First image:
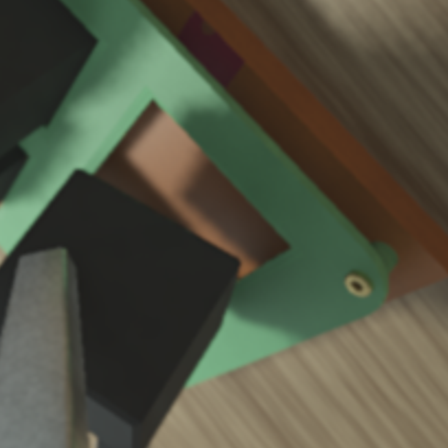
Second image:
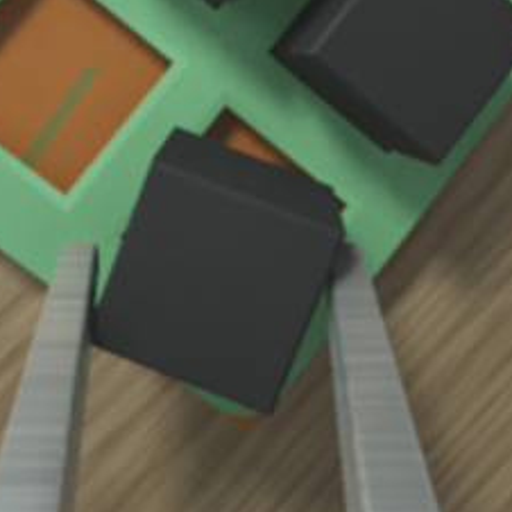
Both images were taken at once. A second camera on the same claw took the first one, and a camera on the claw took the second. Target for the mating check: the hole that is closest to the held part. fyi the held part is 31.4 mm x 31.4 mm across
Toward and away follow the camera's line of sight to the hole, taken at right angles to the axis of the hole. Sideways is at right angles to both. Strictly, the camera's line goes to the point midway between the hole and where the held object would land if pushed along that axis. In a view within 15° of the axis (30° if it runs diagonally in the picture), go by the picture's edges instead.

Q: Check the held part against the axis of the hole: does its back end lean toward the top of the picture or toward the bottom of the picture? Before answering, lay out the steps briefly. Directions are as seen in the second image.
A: Leading end at x=224, y=230
30 mm back along its center line: x=212, y=289
If it were straight, that would be at x=258, y=275
The difference has a component of 13.0 px toward the bottom of the picture
At about 6.47 px/mm, that's 13.0 / 6.47 = 2.0 mm
Its back end leans asin(2.0 / 30) = 4° that way, so its leading end points toward the top of the picture
Final answer: down
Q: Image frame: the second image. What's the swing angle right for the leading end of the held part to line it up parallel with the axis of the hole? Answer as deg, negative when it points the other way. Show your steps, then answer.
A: Leading end at x=224, y=230
30 mm back along its center line: x=212, y=289
If it were straight, that would be at x=258, y=275
The difference has a component of 45.3 px left
At about 6.44 px/mm, that's 45.3 / 6.44 = 7.0 mm
Its back end leans asin(7.0 / 30) = 13° that way, so its leading end points right
Final answer: -13
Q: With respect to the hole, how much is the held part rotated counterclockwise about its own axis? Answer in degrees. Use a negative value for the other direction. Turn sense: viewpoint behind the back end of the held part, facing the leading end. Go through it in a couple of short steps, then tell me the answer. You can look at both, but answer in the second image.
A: Across its leading end, its midline runs from x=152, y=202 to x=297, y=258
Matched to the hole, that would run from x=164, y=181 to x=284, y=279
So it's rolled about 19° counterclockwise
Final answer: 19
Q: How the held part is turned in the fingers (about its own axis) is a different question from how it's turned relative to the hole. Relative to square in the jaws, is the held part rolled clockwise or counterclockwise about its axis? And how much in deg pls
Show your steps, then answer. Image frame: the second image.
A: Across its leading end, its midline runs from x=152, y=202 to x=297, y=258
Square in the fingers, that would run from x=147, y=228 to x=302, y=232
So it's rolled about 21° clockwise
Final answer: 21° clockwise
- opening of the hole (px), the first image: x=177, y=210
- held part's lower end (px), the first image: x=156, y=248
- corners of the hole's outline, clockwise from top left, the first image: x=149, y=100, x=290, y=250, x=200, y=303, x=86, y=179
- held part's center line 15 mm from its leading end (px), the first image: x=109, y=316
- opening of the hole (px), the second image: x=237, y=221
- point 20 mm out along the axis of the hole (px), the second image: x=259, y=247
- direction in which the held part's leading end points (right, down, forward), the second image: [0.06, -0.11, 0.99]
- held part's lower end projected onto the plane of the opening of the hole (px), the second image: x=218, y=222
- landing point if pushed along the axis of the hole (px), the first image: x=179, y=226
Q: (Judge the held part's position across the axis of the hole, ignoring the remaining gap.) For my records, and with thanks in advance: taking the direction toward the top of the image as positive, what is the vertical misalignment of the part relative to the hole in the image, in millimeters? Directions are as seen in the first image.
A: -2.4 mm
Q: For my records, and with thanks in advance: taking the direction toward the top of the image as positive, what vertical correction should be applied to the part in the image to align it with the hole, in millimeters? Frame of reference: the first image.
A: +2.4 mm
